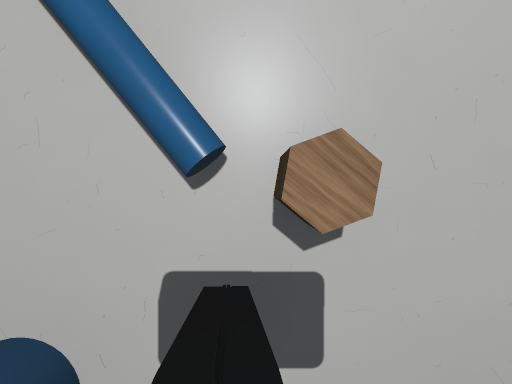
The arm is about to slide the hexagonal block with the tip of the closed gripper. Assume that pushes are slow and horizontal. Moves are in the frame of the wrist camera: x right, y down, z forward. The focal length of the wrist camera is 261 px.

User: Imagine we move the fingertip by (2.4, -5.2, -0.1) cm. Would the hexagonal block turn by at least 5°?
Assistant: Yes

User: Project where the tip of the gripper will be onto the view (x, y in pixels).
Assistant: (286, 166)

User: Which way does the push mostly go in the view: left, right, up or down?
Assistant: up

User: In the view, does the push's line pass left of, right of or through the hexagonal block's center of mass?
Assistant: Left of it
